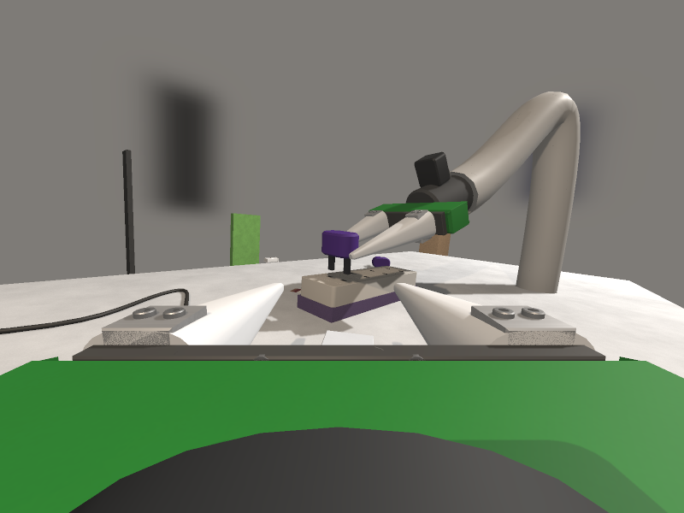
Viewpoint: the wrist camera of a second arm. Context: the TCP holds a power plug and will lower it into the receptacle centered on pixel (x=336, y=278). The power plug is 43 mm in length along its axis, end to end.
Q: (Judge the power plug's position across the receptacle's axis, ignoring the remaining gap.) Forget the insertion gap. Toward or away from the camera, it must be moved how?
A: Away from the camera
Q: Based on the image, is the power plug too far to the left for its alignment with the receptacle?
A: No
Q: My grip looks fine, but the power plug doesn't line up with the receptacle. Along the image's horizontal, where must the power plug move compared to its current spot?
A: To the left of it.
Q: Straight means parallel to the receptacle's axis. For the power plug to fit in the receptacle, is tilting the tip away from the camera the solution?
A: No
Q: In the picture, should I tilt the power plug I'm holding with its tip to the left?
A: Yes
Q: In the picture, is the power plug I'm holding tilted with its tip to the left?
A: No
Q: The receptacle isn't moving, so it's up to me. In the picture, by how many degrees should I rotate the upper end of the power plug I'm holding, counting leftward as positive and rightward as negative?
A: -2.6°
